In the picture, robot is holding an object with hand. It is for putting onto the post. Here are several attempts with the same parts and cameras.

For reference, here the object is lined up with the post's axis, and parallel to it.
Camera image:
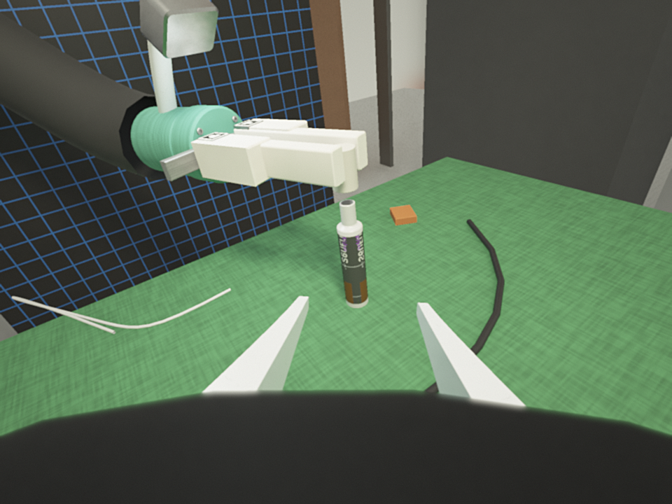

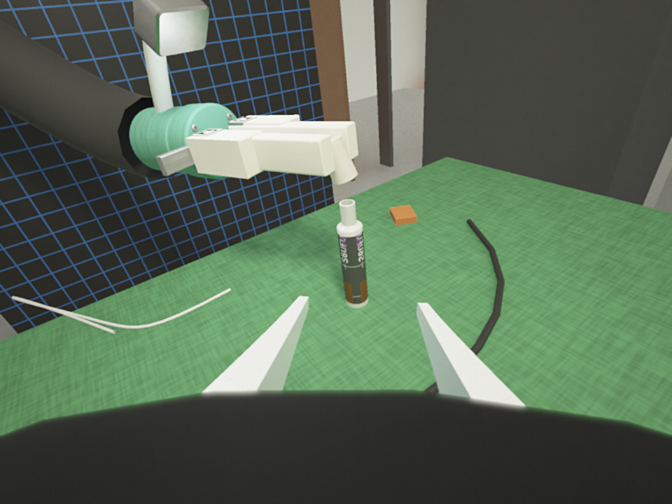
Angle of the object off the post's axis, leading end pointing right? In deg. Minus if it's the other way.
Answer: 19
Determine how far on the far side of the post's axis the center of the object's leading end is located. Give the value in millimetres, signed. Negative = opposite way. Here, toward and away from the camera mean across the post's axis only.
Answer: 4.9
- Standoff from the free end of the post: 14.3 mm

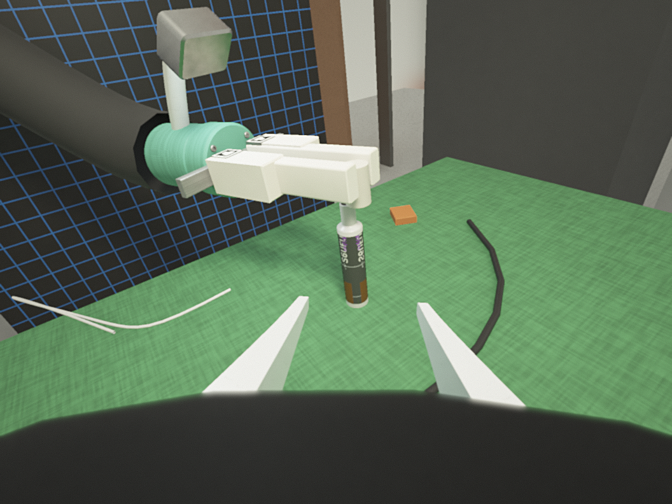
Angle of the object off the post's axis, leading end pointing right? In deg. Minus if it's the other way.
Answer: 1
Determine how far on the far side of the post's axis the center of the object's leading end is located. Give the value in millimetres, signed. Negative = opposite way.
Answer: -3.0
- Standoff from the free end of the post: 0.3 mm

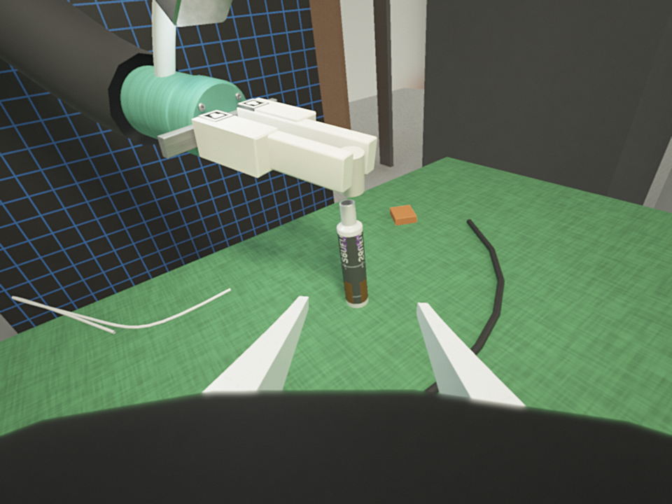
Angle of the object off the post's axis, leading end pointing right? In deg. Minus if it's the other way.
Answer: -3
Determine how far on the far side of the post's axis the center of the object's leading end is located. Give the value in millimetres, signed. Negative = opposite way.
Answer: -0.3
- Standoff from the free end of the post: 8.7 mm

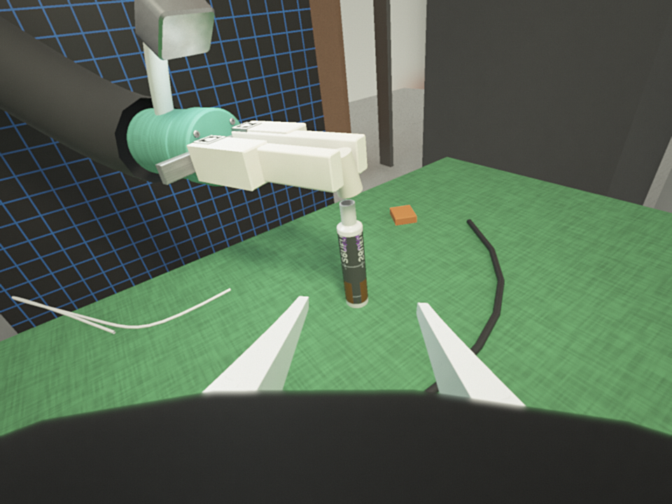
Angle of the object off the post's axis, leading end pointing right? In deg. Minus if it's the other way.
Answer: 12
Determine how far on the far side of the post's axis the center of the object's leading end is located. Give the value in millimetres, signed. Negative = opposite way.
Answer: -4.4
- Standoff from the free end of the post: 9.5 mm

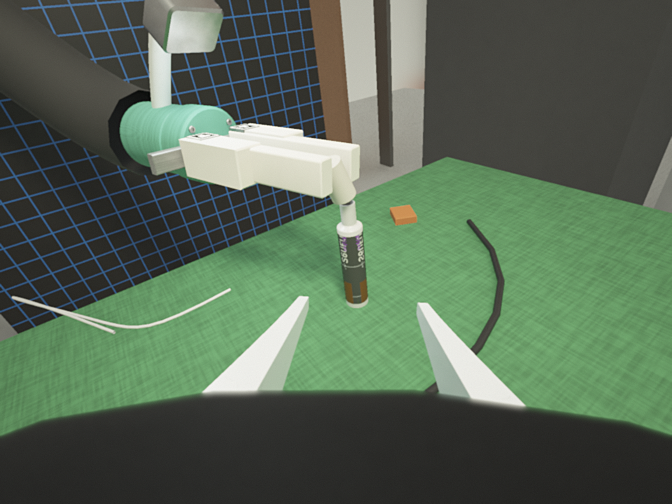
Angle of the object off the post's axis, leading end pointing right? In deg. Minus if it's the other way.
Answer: 17
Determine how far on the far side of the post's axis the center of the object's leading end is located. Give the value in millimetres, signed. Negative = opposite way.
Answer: -1.3
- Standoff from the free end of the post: 5.2 mm

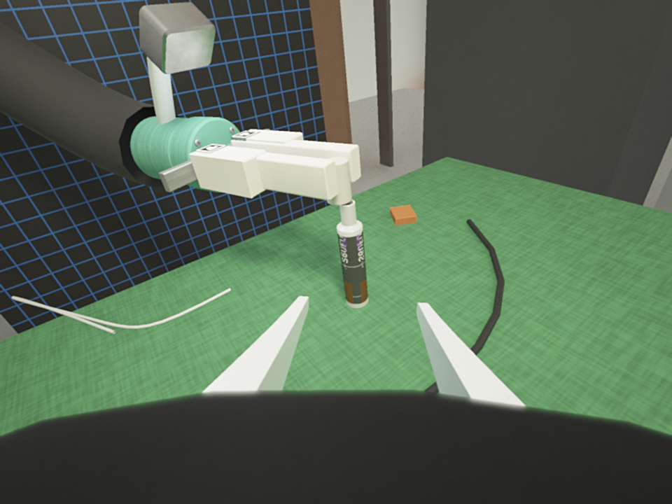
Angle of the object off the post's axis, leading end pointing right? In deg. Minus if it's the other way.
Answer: 0
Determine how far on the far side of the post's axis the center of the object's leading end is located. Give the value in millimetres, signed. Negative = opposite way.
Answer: 1.4
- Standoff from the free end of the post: 1.9 mm

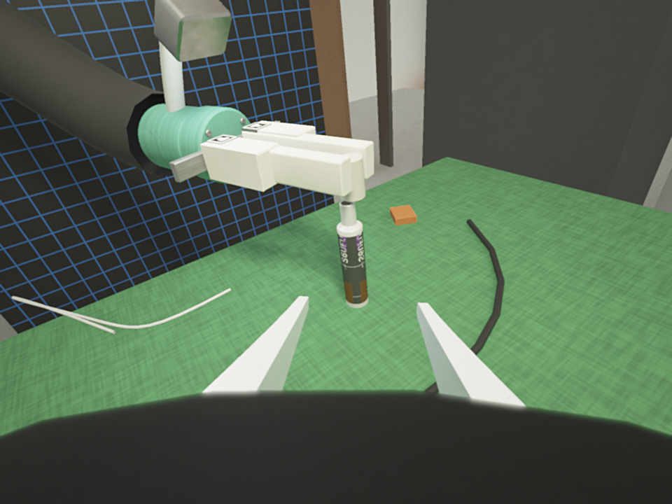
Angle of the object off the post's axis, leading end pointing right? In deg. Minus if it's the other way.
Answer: 1
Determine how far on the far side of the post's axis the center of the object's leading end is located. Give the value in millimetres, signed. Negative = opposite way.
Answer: 1.6
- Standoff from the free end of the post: 3.4 mm
